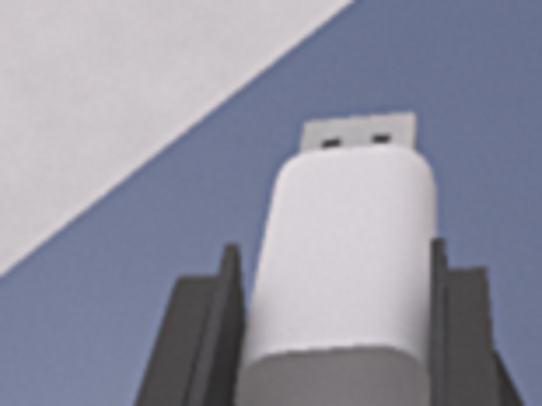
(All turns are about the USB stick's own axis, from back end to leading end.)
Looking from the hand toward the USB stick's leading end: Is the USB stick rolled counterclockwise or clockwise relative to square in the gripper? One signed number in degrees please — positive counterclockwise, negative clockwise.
+3.5
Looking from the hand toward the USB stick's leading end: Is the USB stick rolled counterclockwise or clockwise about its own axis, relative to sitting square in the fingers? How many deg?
counterclockwise, 3.5°
